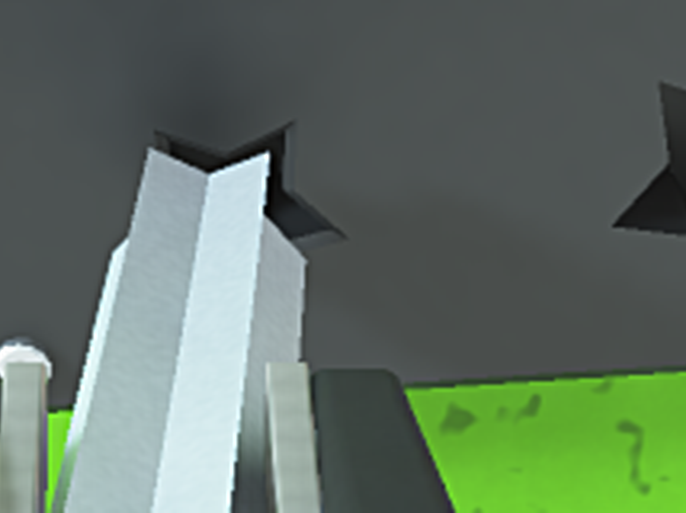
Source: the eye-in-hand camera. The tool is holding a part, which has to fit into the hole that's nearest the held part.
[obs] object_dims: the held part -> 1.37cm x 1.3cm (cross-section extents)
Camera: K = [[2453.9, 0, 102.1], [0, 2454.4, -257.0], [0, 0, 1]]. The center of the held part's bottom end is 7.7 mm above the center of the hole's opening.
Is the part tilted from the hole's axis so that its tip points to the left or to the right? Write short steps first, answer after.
Tip at (209,226)
30 mm back along its center line: (175,437)
If it were straight, that would be at (219,468)
The difference has a component of 42.3 px to the left
At about 16.88 px/mm, that's 42.3 / 16.88 = 2.5 mm
Its tail end leans asin(2.5 / 30) = 5° that way, so its tip points to the right
Final answer: Right
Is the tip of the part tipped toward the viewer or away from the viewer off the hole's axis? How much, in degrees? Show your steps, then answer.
If it were straight, the part would be seen about 28° from end-on
It's seen about 24° from end-on
Its tail end leans 28 - 24 = 4° toward the viewer, so its tip points away from the viewer
Final answer: Away, 4 degrees
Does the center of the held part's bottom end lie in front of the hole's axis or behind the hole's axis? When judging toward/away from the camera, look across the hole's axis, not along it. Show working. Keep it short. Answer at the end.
Tip at (209,226), hole at (232,213)
Gap along the axis ≈ 7.7 mm
Pushed straight in, it lands at (207,176)
Its miss has a component of 37.8 px toward the viewer
Scale that way ≈ 12.18 px/mm
Offset = 37.8 / 12.18 = 3.1 mm
Final answer: In front
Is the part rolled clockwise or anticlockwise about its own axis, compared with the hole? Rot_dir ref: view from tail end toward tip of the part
Clockwise
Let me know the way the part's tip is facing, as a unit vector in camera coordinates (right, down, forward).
[0.11, -0.23, 0.97]
